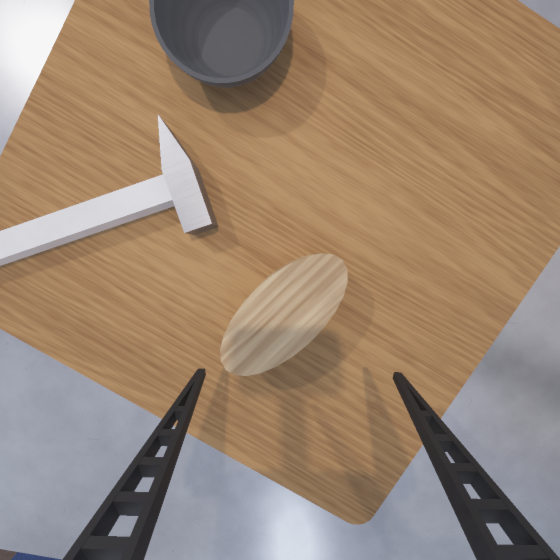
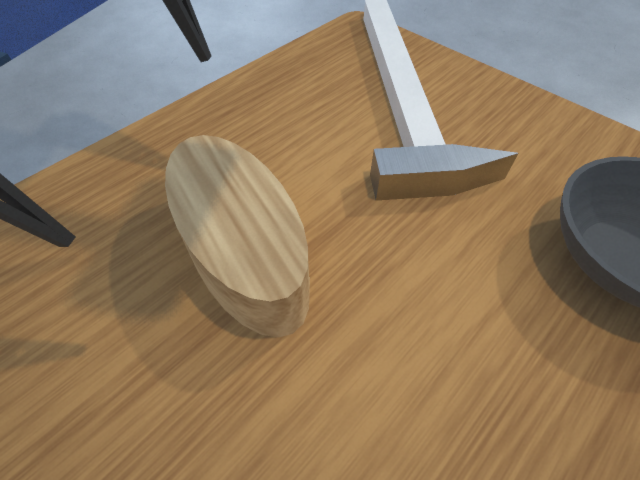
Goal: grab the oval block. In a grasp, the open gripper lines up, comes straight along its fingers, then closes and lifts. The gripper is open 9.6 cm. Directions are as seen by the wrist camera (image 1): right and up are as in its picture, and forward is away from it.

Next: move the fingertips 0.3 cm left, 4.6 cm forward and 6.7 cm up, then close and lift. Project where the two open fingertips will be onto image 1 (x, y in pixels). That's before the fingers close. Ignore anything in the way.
(219, 250) and (359, 252)

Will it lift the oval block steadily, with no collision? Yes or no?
No

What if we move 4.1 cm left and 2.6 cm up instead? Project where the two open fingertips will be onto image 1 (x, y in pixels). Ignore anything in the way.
(124, 320) and (312, 323)

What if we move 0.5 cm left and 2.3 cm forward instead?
(208, 358) and (369, 361)
